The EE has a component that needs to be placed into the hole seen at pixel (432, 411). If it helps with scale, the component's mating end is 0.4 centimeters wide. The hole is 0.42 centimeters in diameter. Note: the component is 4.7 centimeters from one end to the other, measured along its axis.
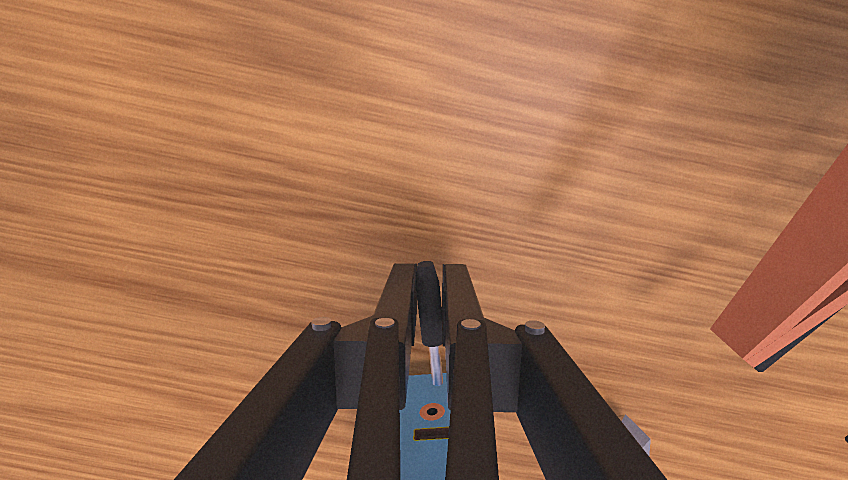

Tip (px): (437, 383)
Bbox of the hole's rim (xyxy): [426, 407, 437, 415]
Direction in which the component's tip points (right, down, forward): [0.10, 0.94, 0.33]
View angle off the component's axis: 53.5°
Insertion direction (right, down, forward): [0.10, 0.94, 0.33]
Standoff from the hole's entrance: 14 mm
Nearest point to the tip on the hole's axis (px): (428, 379)
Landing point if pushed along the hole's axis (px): (441, 415)
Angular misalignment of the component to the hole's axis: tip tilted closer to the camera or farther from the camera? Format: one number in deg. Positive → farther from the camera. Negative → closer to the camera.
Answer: 0.0
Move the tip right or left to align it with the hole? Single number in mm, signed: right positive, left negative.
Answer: -3
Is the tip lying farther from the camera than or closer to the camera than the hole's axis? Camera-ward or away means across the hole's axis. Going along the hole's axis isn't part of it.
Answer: Closer
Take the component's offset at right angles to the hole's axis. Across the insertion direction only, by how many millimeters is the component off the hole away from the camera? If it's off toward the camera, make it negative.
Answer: -3 mm
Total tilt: 0.0°
